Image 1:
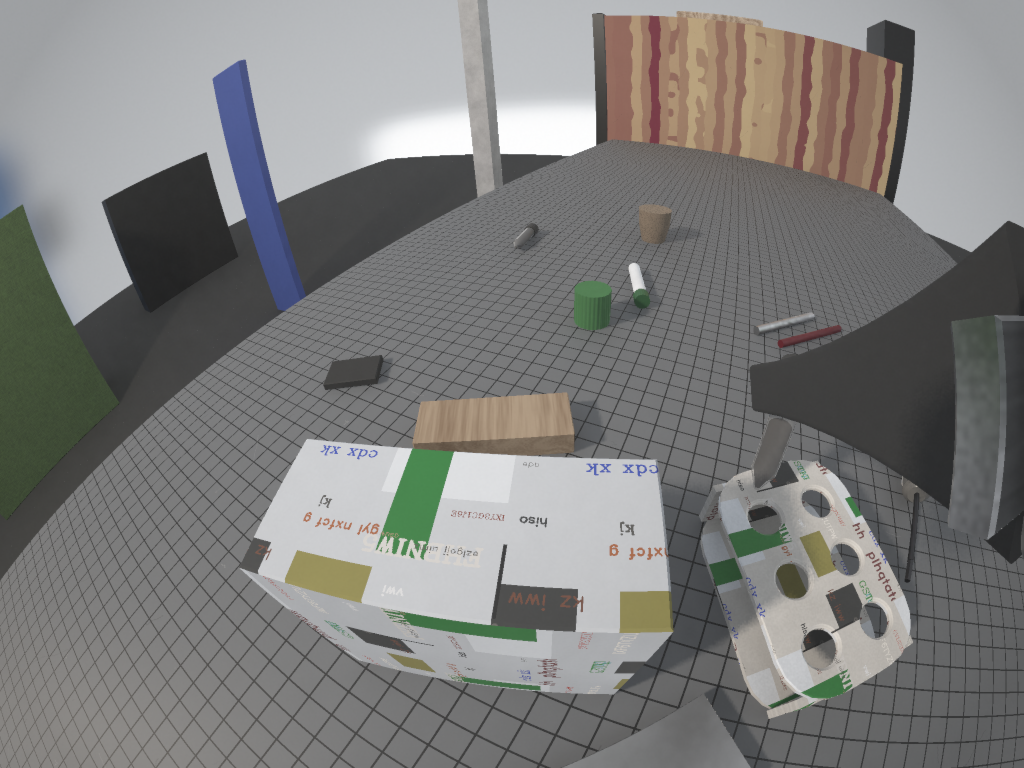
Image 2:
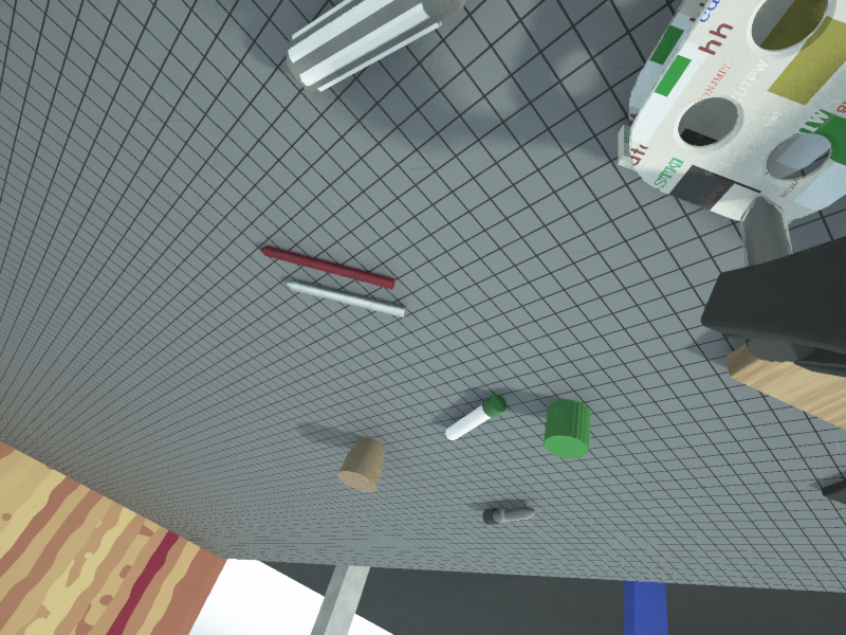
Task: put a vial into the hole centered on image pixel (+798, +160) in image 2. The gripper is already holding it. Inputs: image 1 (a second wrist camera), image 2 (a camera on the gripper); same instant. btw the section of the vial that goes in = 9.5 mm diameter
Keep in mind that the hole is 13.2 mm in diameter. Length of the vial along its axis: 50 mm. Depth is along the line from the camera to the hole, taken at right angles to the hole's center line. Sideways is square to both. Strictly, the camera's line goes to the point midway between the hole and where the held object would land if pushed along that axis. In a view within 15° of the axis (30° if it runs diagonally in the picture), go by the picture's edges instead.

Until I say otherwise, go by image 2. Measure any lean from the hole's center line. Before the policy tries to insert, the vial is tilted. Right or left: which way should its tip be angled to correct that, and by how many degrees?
Left, 5.3 degrees
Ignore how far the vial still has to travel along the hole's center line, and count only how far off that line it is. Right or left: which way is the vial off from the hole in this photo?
It's off to the left.
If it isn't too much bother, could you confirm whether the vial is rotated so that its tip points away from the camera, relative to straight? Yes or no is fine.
No
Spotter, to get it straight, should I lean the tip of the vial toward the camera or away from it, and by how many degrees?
Away from the camera, 3.9°
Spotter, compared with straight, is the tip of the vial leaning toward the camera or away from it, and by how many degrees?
Toward the camera, 3.9°
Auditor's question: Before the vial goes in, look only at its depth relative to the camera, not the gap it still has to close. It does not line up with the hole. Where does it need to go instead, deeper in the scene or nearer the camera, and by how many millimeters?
Nearer the camera, 5.5 mm
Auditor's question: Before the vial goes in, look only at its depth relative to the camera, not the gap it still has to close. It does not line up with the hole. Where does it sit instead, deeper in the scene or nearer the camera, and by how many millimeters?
Deeper in the scene, 5.5 mm
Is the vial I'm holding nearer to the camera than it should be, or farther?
It's farther than it should be.
